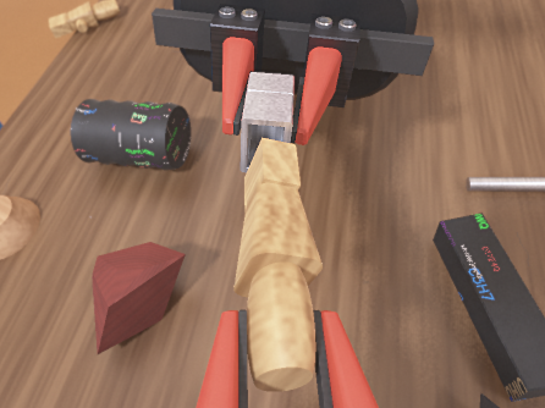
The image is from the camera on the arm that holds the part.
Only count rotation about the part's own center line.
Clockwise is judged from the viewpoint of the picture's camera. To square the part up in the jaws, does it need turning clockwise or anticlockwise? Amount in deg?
15° anticlockwise
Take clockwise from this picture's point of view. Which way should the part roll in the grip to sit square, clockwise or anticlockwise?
anticlockwise
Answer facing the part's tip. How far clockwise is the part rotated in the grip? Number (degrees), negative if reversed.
-15
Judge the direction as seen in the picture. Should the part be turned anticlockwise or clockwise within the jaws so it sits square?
anticlockwise
